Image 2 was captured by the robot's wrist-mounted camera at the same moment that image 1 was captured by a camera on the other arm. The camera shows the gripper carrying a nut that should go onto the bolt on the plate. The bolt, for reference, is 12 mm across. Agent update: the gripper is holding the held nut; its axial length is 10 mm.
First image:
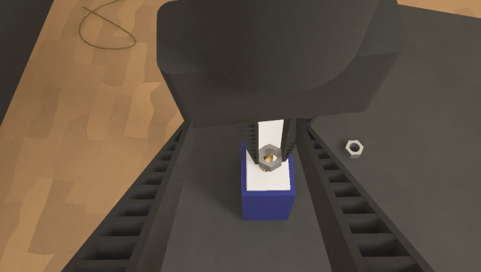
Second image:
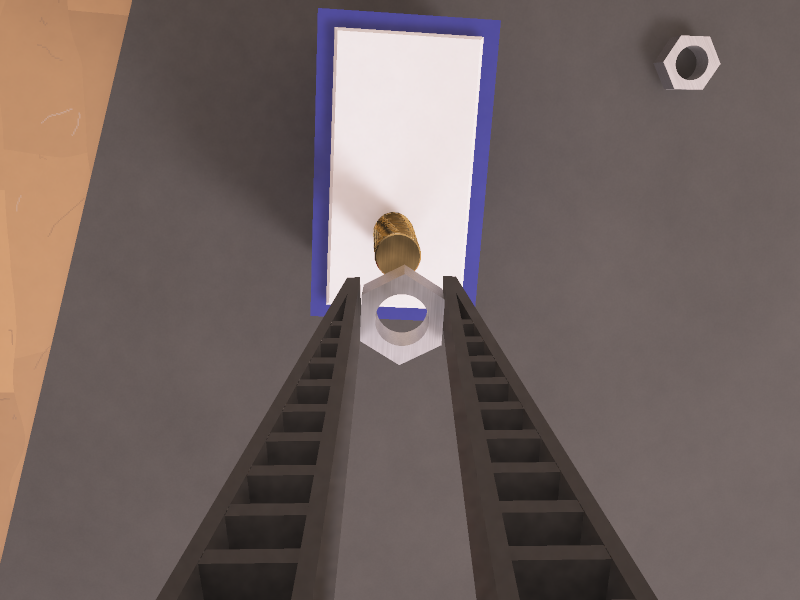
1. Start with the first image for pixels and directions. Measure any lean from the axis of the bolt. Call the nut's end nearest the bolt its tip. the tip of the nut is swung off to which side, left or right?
right

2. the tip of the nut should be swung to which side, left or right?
left

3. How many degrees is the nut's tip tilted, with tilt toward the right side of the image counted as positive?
2°

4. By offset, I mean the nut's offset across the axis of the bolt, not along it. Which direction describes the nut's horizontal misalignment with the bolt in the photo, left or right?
Right

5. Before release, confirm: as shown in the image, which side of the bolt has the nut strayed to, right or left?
Right

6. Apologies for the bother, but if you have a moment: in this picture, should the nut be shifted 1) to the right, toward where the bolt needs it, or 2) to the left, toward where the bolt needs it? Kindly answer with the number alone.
2

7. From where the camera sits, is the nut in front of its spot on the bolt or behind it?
in front
